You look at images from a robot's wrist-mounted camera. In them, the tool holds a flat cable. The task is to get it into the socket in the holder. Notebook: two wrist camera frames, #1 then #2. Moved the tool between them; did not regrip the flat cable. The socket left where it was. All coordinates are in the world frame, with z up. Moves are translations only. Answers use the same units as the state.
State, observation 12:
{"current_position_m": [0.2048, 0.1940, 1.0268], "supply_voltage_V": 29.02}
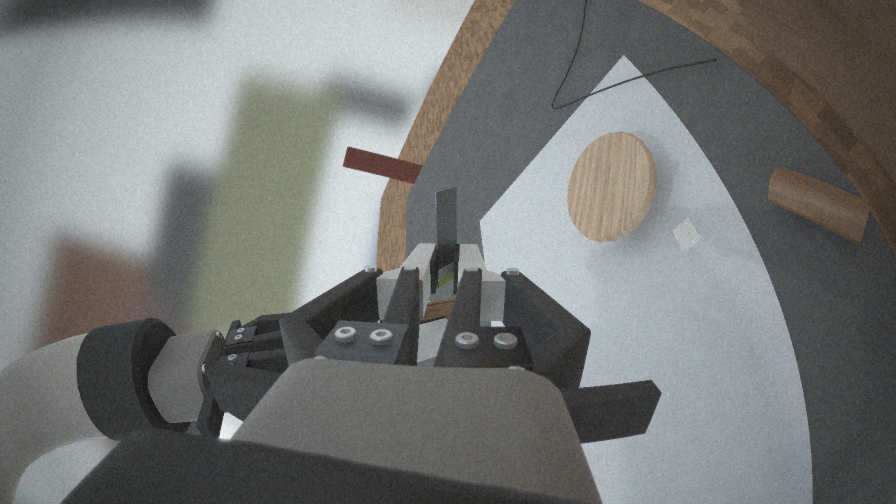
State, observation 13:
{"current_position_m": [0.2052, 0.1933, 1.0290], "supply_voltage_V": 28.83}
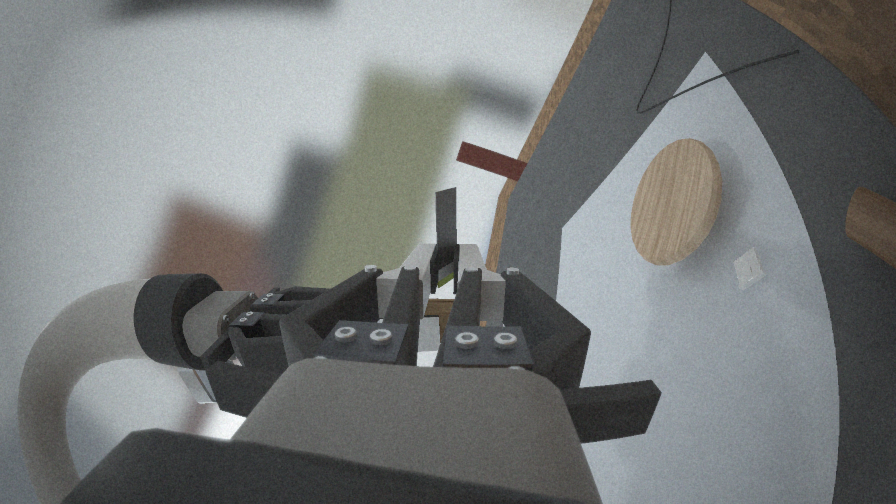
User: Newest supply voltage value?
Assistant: 28.83 V
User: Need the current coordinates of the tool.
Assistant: [0.2052, 0.1933, 1.0290]
